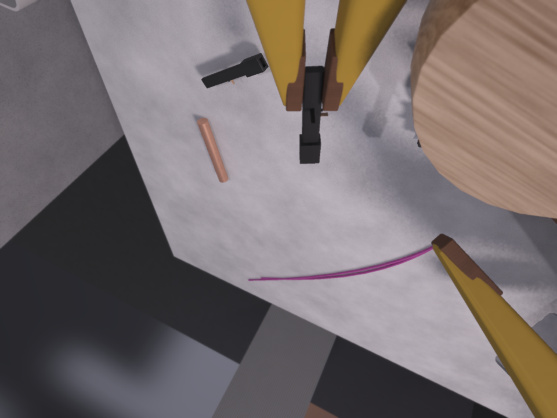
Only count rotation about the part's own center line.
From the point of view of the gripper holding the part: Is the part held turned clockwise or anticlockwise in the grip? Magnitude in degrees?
anticlockwise, 1°
